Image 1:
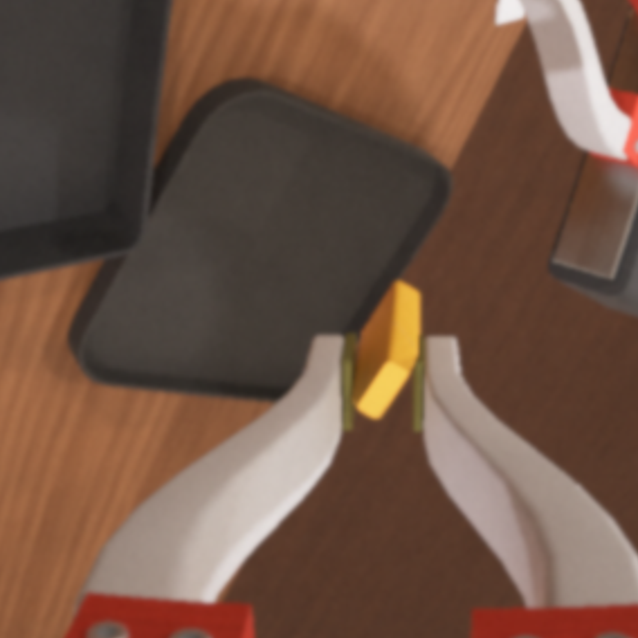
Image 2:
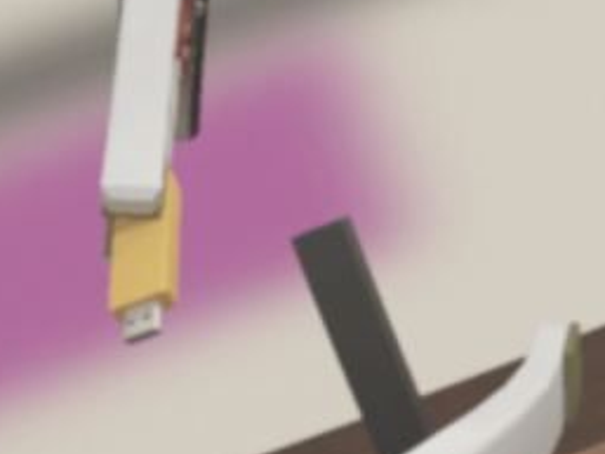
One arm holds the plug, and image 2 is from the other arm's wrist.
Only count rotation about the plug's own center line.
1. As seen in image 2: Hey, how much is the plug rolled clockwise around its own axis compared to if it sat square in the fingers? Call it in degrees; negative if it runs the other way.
-31
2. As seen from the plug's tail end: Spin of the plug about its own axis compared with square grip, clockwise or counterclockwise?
Clockwise
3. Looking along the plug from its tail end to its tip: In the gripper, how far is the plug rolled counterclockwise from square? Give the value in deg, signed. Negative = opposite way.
-31
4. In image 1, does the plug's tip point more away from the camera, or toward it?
Away
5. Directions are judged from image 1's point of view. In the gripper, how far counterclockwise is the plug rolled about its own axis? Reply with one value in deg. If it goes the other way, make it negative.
-31
